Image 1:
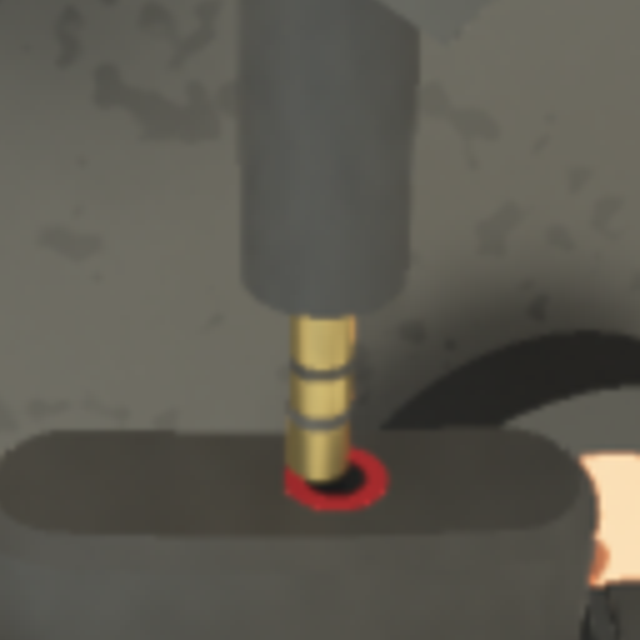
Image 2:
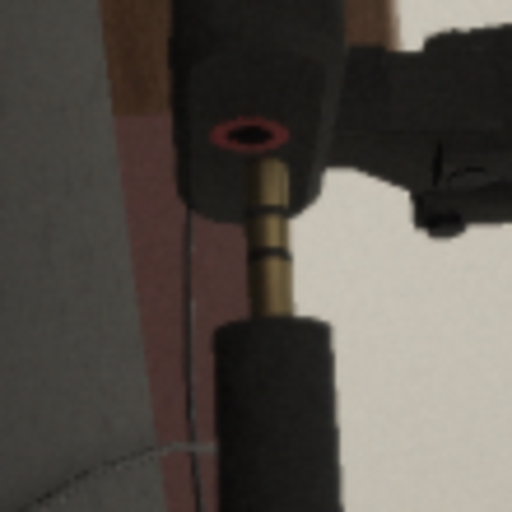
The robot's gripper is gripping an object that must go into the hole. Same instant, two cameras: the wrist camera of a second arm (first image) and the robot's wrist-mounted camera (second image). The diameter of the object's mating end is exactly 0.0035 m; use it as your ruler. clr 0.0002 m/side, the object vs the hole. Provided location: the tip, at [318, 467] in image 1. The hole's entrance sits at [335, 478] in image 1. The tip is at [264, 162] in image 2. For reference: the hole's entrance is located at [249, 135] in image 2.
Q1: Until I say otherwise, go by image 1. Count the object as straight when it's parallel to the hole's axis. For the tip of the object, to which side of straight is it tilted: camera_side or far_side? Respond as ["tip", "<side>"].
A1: ["tip", "far_side"]
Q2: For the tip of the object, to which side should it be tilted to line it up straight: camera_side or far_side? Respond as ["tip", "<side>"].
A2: ["tip", "camera_side"]
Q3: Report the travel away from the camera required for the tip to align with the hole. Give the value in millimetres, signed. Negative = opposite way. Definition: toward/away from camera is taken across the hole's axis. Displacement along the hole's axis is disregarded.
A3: 1.3
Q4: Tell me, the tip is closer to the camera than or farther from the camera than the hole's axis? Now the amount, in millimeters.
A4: Closer, 1.3 mm
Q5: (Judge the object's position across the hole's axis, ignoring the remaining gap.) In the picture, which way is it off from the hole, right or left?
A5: left
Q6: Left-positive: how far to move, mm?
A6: -1.1 mm
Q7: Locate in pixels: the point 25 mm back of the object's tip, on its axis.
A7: [328, 88]
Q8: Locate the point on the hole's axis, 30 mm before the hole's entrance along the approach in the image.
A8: [349, 14]
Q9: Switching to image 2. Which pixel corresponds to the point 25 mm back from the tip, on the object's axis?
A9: [278, 474]
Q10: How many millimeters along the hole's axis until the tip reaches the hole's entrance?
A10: 1.9 mm
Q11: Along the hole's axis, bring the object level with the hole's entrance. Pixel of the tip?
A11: [264, 141]
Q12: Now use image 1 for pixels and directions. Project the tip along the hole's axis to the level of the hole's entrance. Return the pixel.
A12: [317, 491]
